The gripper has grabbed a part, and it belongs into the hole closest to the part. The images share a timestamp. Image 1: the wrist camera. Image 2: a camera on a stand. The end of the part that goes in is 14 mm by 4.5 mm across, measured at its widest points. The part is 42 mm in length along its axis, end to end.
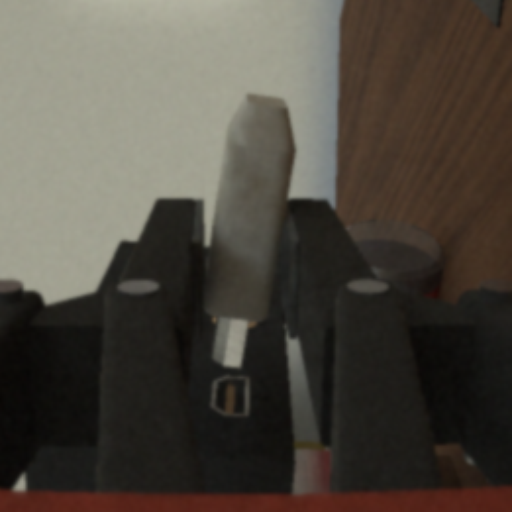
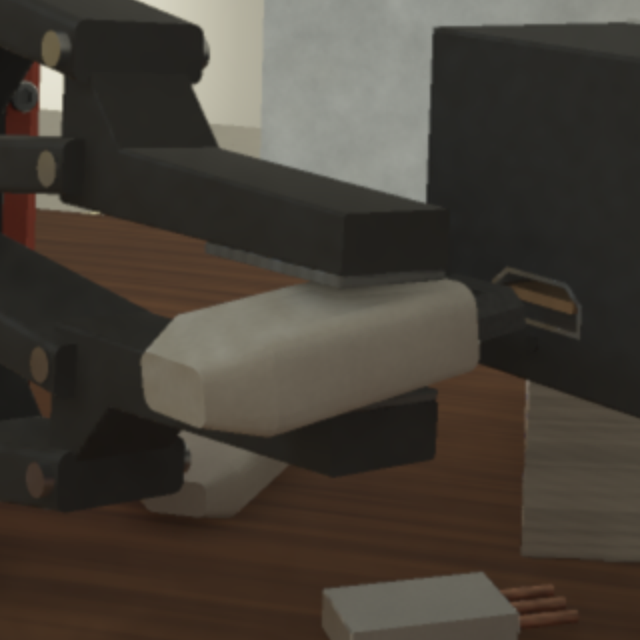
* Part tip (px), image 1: [225, 350]
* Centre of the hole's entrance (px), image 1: [230, 395]
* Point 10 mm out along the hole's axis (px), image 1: [234, 340]
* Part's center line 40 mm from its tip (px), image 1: [264, 115]
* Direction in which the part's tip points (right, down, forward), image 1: [-0.15, 0.96, 0.25]
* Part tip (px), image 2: [485, 298]
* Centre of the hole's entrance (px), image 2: [535, 300]
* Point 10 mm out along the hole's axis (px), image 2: [473, 311]
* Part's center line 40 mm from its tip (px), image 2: [193, 383]
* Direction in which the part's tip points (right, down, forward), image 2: [0.70, -0.18, 0.69]
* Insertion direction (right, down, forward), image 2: [0.70, -0.09, 0.71]
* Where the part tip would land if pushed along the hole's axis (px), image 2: [535, 289]
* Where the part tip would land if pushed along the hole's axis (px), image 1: [222, 394]
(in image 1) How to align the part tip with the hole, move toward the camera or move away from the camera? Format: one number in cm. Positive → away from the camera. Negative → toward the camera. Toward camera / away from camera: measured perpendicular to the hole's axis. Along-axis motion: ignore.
0.00
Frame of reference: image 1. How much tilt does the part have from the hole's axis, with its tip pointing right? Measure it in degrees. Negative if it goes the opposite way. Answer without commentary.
-5
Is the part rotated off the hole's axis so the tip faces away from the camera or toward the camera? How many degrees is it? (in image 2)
Toward, 2 degrees
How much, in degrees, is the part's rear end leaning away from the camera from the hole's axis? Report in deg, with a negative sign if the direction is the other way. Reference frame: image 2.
2
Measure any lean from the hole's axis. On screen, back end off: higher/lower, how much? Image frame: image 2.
Lower, 5°
